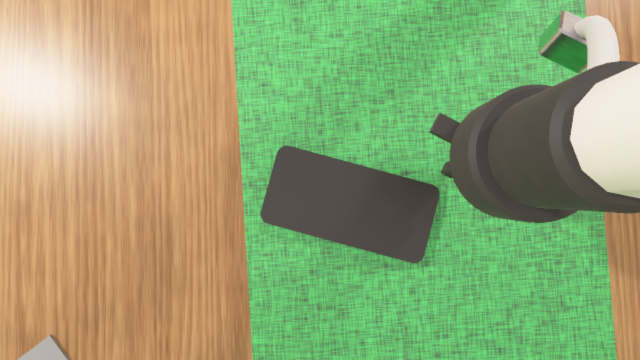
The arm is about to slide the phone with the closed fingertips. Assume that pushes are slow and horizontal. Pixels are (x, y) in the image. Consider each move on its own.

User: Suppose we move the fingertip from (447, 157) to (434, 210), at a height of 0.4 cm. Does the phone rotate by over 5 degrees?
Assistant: Yes.

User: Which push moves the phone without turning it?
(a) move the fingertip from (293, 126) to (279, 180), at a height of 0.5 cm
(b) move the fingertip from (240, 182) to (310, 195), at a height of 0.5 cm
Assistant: (b)

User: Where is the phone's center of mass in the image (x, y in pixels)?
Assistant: (349, 203)

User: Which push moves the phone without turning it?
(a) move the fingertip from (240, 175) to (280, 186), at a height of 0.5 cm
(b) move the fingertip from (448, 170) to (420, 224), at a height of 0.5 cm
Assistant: (a)
